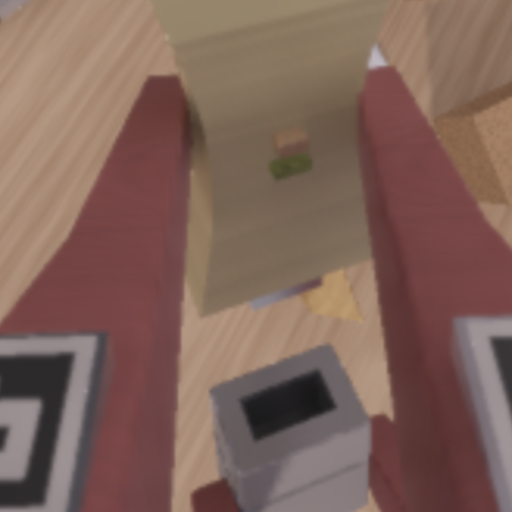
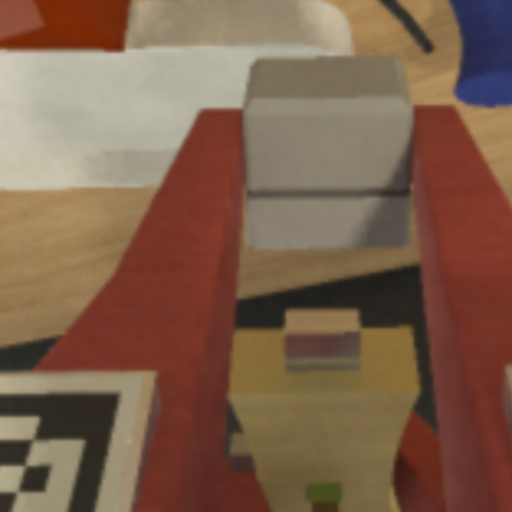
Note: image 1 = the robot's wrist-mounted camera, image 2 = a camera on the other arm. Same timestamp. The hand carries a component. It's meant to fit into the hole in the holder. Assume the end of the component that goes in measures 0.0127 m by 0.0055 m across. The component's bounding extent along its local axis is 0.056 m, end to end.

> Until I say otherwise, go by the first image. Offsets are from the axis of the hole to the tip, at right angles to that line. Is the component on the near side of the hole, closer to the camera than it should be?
No
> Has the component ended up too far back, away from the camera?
Yes
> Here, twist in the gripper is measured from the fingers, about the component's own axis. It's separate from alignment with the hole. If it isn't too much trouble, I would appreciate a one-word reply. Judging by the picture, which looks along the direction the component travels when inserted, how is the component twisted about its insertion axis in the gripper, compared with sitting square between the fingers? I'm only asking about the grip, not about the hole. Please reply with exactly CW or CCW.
CCW
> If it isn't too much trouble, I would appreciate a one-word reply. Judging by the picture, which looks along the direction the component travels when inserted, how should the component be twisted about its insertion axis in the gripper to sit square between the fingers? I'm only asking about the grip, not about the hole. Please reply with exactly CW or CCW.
CW
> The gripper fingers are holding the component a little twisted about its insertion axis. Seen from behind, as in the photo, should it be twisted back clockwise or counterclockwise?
Clockwise
